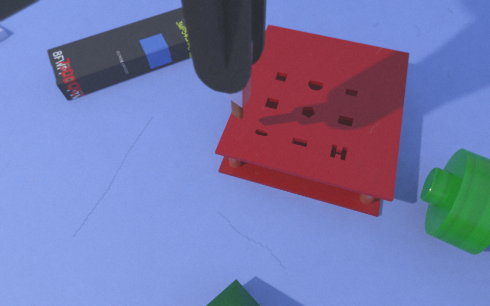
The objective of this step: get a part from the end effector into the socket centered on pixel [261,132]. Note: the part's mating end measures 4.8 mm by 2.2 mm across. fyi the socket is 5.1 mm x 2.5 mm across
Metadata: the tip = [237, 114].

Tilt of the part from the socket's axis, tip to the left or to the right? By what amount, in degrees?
Left, 1°
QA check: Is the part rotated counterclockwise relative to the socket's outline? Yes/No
No
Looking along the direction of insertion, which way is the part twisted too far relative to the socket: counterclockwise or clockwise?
clockwise
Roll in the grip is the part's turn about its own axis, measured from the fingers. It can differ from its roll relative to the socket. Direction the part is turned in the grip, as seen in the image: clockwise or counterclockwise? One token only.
clockwise
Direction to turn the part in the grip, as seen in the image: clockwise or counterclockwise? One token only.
counterclockwise
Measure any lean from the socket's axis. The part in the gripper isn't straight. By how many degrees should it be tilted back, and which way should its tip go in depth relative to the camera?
15°, tip toward the camera
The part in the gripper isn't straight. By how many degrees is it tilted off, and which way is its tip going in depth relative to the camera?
15°, tip away from the camera
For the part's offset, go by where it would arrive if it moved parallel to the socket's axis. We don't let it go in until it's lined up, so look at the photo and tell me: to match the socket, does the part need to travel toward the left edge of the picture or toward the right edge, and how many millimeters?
Toward the right edge, 9.0 mm
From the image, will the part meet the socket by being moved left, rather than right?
No
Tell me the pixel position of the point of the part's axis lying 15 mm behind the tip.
[236, 96]
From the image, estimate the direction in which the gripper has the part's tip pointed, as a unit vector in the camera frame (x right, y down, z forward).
[-0.01, 0.27, 0.96]
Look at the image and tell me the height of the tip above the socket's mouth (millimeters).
11.2 mm
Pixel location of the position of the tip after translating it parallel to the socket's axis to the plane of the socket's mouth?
[238, 131]
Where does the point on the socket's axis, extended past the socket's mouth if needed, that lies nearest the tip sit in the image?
[262, 115]
